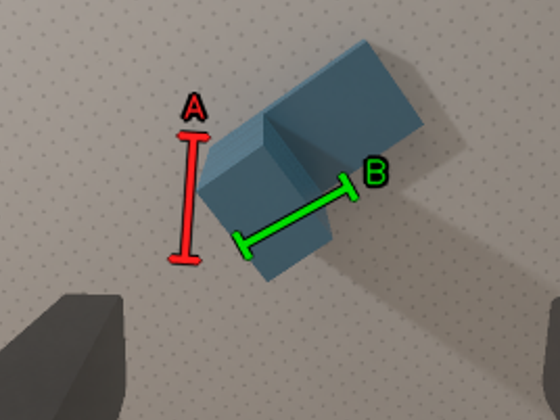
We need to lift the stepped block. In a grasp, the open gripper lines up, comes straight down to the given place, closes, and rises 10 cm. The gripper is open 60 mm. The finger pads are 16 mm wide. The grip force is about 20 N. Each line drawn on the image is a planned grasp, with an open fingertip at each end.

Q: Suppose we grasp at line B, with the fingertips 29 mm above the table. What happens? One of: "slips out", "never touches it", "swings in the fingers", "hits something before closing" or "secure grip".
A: secure grip
